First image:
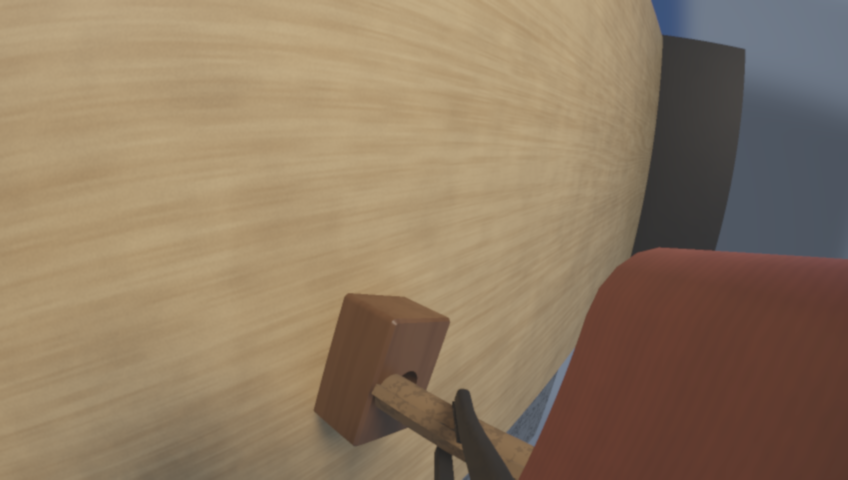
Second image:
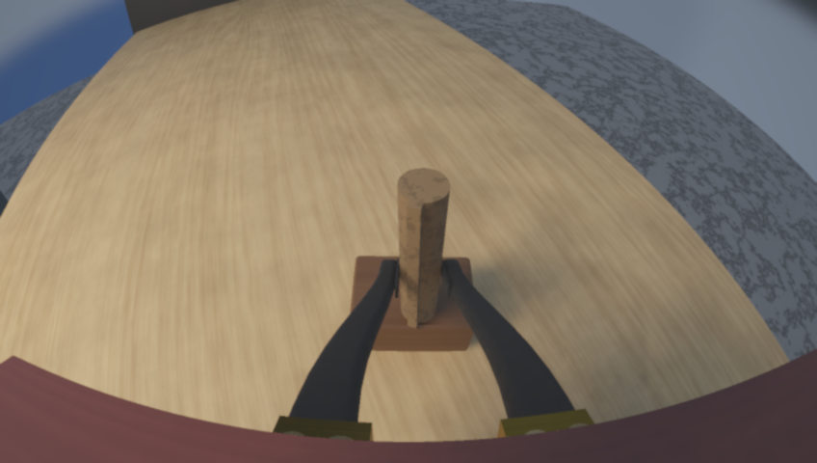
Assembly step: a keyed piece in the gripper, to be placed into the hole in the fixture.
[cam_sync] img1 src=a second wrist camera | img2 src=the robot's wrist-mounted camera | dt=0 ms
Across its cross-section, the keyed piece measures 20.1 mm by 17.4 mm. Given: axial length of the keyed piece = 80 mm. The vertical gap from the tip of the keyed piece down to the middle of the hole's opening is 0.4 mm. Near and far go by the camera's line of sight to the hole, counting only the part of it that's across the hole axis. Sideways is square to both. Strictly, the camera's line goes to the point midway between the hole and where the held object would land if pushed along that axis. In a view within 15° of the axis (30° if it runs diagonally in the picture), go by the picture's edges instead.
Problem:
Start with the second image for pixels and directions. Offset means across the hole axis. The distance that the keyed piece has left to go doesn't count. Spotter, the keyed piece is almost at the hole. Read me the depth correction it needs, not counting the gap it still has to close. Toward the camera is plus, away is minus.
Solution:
-11.3 mm
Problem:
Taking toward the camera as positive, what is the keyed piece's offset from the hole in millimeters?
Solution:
11.3 mm
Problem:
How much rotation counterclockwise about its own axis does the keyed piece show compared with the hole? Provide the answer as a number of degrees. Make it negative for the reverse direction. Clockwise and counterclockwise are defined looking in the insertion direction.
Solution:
-17
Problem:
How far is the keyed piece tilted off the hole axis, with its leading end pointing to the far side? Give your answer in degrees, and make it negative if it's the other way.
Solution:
0
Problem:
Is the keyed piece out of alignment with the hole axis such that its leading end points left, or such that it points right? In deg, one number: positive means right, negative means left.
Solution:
1
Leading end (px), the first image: (389, 391)
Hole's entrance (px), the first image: (404, 388)
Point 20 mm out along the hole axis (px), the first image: (438, 409)
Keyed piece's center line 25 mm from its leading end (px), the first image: (434, 419)
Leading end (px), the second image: (418, 307)
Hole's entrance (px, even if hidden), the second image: (418, 288)
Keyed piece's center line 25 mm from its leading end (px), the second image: (419, 279)
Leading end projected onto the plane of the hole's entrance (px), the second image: (418, 307)
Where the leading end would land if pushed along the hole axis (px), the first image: (388, 391)
